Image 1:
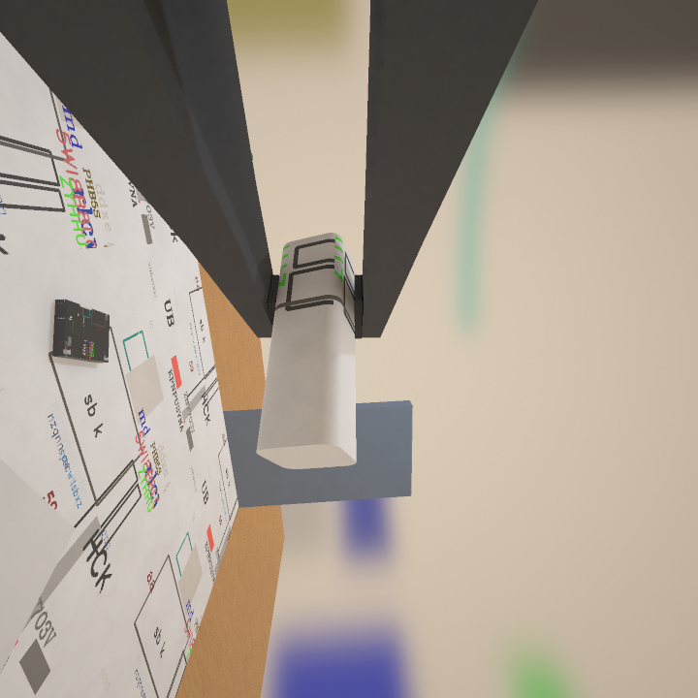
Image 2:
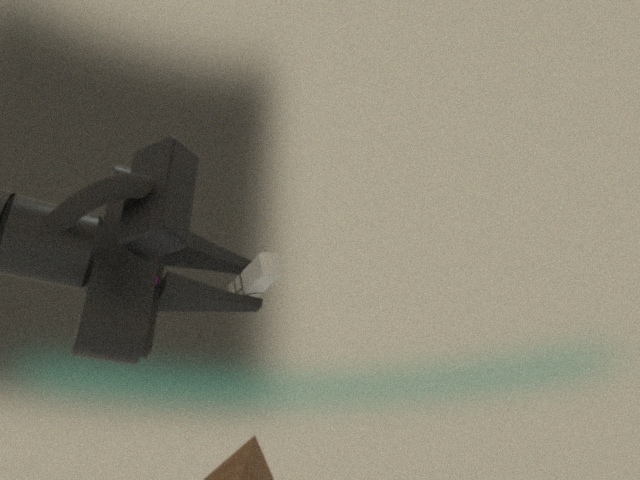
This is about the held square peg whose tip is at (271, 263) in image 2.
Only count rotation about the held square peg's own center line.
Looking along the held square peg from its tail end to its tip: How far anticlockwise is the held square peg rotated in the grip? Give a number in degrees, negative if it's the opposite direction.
-16
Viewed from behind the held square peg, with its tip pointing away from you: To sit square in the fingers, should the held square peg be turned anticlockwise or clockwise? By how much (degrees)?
16 degrees anticlockwise
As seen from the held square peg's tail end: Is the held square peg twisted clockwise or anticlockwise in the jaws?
clockwise
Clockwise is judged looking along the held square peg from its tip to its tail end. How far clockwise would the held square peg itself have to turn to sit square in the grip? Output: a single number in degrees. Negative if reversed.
16
